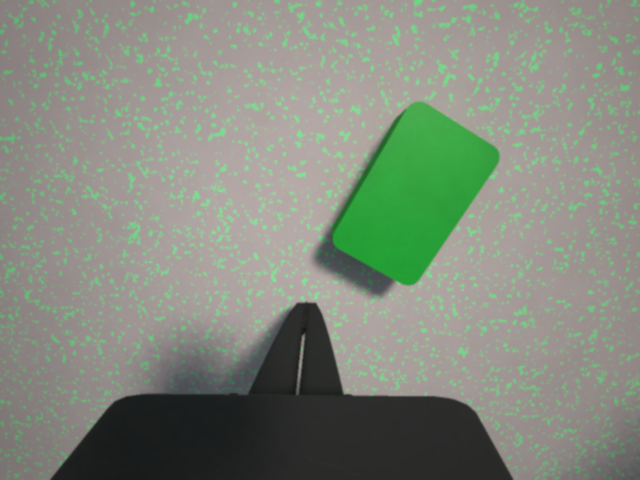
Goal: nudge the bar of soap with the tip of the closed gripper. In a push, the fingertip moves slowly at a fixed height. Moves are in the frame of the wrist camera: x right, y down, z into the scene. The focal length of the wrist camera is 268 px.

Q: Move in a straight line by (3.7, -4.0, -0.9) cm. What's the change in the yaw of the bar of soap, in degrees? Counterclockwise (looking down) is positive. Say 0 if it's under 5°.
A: 0

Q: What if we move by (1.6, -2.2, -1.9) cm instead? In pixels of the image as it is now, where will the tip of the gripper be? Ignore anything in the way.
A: (337, 269)
